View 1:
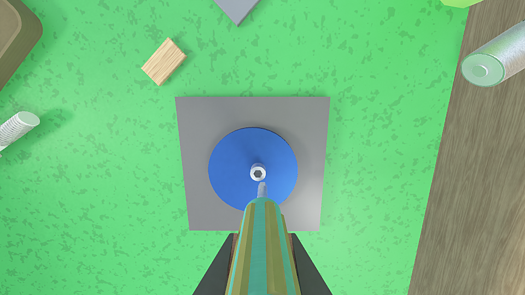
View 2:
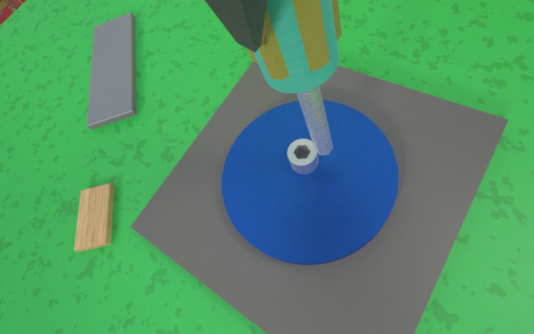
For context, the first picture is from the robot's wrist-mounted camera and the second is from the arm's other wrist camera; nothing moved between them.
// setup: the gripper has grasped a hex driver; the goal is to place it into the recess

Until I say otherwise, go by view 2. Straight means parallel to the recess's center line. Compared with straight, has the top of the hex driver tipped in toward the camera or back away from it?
It has tipped 4 degrees back away from the camera.

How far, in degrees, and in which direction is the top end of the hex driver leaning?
4° to the left

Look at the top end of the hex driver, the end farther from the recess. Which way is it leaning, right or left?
Left

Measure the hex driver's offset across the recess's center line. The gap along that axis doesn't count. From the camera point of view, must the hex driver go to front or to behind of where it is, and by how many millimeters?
To behind, 2.9 mm

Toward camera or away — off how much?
2.9 mm toward the camera.

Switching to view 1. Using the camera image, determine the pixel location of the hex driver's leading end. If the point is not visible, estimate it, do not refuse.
(262, 185)

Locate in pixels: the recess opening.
(257, 173)

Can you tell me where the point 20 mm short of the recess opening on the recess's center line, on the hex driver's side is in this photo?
(257, 183)

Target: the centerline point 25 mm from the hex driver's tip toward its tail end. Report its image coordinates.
(262, 196)

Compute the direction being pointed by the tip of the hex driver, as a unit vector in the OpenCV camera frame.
[0.00, -0.15, 0.99]

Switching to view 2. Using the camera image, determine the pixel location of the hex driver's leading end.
(324, 148)

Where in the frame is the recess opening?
(302, 151)

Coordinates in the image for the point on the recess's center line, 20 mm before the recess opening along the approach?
(296, 130)

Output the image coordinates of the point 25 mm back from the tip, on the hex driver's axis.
(315, 116)

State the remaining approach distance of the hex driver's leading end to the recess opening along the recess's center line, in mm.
4.2 mm

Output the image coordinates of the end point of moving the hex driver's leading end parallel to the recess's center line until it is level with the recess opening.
(324, 153)

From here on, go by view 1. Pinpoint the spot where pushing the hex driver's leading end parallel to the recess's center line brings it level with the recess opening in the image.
(262, 183)

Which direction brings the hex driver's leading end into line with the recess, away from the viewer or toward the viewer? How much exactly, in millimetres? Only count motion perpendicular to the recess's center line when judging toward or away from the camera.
9.6 mm toward

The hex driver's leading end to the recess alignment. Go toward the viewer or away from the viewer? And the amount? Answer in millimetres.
9.6 mm toward

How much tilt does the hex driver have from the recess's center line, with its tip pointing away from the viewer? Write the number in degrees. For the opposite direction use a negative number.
6

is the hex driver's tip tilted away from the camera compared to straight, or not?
yes
